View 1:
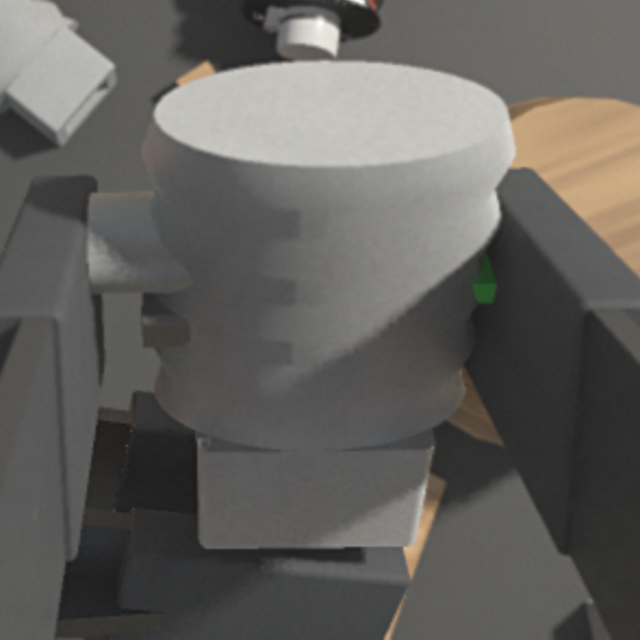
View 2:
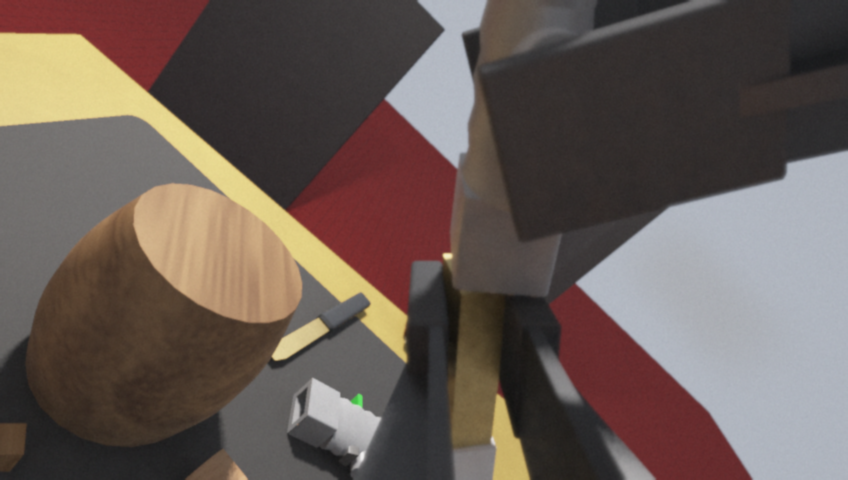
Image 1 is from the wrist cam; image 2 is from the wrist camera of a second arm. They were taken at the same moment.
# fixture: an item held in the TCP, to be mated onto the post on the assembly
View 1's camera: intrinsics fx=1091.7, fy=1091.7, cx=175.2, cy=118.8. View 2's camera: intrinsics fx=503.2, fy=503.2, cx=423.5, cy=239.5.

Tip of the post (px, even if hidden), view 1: [314, 479]
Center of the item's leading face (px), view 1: [301, 483]
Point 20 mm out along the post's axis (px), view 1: [326, 375]
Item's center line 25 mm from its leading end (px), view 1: [311, 354]
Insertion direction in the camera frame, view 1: [-0.01, 0.83, 0.55]
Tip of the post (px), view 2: [473, 271]
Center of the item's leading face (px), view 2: [493, 260]
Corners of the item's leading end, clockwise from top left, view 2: [449, 229], [526, 236], [548, 298], [452, 290]
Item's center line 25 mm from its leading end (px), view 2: [512, 149]
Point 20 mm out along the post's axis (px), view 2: [480, 188]
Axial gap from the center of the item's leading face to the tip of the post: 4.3 mm
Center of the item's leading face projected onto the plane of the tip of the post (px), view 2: [492, 277]
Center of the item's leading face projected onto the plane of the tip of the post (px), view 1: [298, 504]

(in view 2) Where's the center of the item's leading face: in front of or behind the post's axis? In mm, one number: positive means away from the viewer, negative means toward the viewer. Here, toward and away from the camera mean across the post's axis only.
-1.9

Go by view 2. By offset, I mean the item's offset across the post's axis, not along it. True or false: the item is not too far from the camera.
True

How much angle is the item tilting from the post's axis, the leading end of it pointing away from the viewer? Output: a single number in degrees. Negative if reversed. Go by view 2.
+1

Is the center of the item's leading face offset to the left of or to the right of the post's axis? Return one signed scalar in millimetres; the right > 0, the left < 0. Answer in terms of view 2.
+4.2

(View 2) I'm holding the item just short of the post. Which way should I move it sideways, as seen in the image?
Left.

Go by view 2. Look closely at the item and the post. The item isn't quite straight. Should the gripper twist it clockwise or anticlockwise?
anticlockwise

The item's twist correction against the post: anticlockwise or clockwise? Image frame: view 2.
The twist correction is anticlockwise.

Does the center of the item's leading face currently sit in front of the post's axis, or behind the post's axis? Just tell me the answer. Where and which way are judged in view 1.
In front

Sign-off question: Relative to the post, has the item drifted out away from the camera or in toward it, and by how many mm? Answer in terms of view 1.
In toward the camera, 4.3 mm

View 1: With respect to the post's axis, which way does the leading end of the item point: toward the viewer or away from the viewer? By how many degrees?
4° away

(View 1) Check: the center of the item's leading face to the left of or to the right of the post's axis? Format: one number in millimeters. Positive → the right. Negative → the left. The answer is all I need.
-1.6
